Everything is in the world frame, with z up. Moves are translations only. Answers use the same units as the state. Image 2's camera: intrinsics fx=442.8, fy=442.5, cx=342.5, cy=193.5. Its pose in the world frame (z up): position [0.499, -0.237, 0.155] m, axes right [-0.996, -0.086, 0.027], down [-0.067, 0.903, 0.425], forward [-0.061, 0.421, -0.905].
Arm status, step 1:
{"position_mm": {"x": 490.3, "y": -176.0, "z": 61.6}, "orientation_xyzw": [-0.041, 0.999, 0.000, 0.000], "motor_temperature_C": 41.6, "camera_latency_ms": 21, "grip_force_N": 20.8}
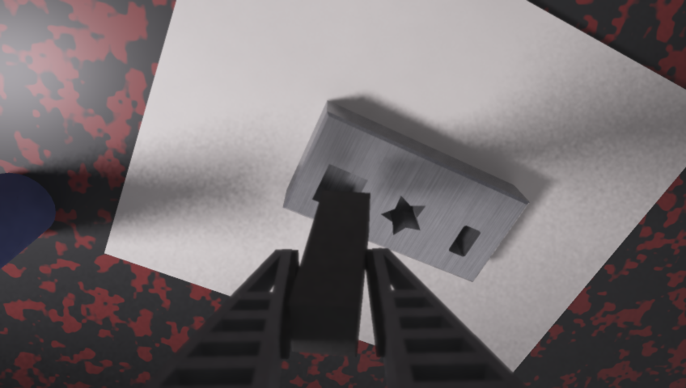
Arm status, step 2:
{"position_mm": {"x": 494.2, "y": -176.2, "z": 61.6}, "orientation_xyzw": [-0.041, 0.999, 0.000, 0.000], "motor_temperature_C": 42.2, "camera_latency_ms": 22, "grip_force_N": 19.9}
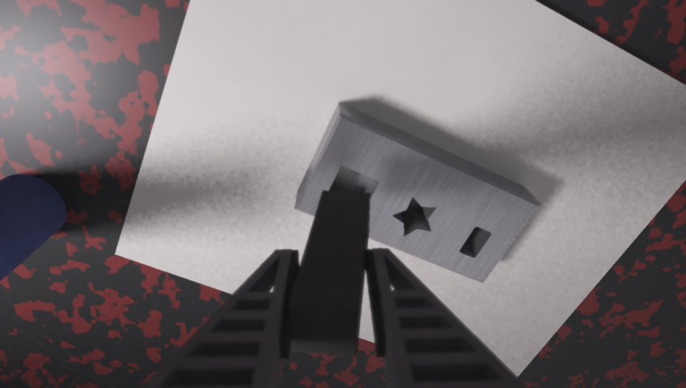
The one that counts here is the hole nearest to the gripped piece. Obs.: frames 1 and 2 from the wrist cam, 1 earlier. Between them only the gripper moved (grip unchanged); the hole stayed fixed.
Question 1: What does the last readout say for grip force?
19.9 N
